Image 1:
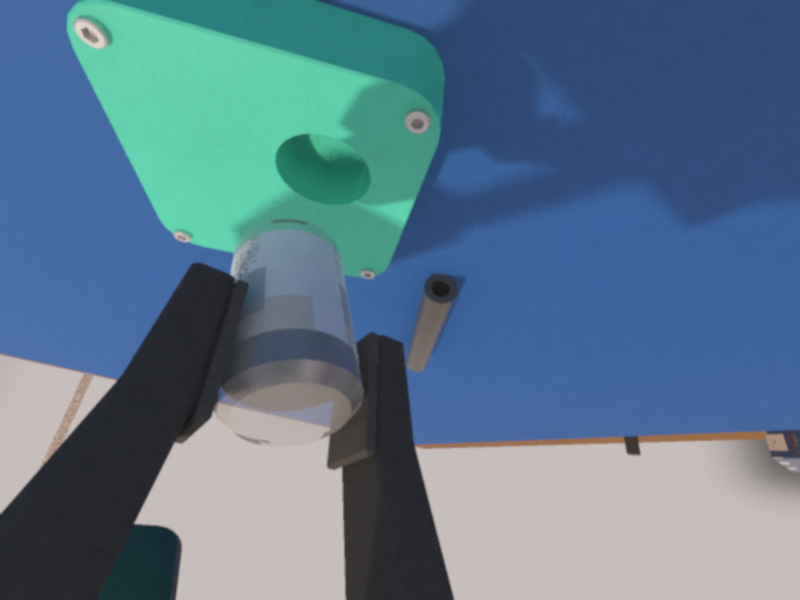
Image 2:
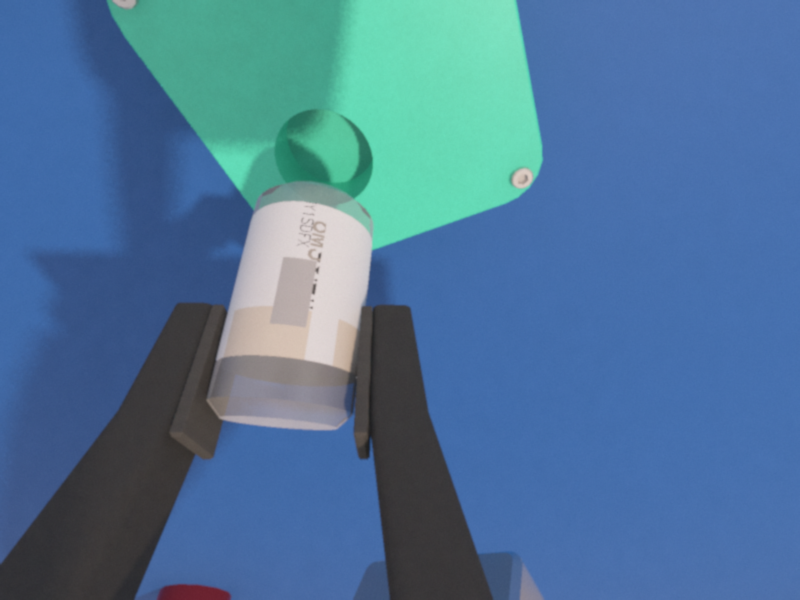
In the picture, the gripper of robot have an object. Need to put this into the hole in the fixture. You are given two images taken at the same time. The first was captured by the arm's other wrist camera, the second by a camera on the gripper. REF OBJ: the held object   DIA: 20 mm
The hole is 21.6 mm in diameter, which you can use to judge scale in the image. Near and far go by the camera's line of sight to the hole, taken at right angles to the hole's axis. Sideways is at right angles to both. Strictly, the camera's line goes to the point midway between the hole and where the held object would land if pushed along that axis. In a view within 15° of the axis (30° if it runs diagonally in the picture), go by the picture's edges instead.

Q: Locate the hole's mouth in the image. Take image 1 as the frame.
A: [323, 173]

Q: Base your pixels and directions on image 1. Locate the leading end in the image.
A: [289, 256]

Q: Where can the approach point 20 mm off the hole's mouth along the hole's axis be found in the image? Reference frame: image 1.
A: [305, 245]

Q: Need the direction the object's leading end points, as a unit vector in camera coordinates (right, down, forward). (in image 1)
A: [-0.21, -0.69, 0.70]

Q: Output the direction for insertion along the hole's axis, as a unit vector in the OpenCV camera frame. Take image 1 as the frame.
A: [0.10, -0.89, 0.45]

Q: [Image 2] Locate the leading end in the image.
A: [317, 211]

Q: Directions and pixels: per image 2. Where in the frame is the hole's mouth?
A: [324, 161]

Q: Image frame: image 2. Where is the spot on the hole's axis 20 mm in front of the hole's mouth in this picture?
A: [307, 205]

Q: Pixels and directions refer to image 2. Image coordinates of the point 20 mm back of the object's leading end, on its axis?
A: [298, 319]

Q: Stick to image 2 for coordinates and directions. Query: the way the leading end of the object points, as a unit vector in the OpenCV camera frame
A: [0.07, -0.92, 0.39]

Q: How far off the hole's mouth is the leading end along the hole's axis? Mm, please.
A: 23.5 mm

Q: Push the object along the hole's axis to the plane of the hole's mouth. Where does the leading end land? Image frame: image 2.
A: [335, 157]

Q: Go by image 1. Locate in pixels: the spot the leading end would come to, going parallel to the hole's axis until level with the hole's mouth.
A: [312, 169]

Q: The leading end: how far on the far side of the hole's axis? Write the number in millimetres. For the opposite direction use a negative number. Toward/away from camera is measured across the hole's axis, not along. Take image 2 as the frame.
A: -1.7

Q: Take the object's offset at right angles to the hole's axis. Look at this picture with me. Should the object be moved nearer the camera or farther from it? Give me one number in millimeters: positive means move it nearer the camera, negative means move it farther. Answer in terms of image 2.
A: -1.7 mm

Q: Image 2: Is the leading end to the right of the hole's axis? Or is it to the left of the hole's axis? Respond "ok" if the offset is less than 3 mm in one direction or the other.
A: ok

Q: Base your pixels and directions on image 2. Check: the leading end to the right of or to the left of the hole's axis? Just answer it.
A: right

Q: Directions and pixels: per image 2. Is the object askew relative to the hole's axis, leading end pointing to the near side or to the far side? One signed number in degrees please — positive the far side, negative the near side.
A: -24

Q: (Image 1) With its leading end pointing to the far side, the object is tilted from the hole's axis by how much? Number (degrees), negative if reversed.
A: +23

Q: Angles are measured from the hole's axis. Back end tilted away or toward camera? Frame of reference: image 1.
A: toward
